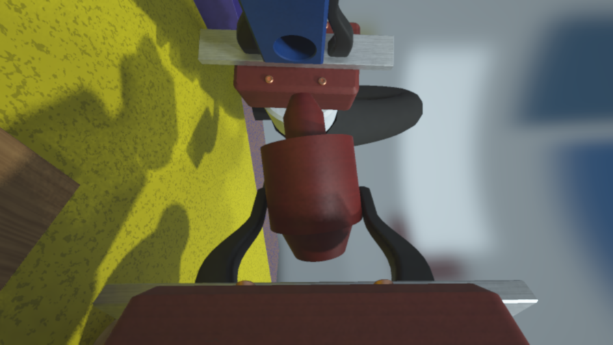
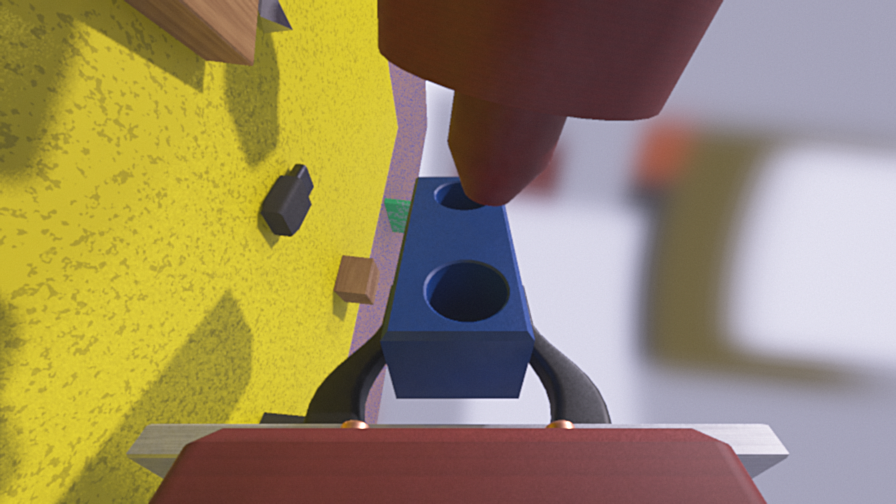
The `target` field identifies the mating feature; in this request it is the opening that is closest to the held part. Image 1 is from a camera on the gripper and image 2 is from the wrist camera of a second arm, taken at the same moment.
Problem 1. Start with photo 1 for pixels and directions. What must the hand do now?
Swing the held part's tail end 9° left, pivoting on its tip. Move the held part 3.6 mm left and 3.9 mm farther from the camera. Then guide it straight in.
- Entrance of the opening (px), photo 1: (295, 49)
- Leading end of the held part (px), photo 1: (300, 96)
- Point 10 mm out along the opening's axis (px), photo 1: (294, 69)
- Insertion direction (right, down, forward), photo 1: [0.03, -1.00, 0.02]
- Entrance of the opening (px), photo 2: (466, 287)
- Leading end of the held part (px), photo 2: (487, 192)
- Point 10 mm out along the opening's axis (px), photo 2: (467, 257)
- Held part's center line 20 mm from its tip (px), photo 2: (515, 84)
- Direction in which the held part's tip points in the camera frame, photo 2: [-0.16, 0.73, 0.66]
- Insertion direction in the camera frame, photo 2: [0.00, 0.76, 0.65]
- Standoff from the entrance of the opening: 24.3 mm
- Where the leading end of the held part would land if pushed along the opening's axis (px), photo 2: (481, 277)
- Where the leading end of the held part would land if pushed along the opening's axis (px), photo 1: (302, 45)
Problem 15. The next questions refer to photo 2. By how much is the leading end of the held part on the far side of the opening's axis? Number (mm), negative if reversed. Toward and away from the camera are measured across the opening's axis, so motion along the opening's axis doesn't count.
3.9
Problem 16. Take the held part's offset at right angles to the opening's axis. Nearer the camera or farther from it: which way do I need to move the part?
Nearer the camera.
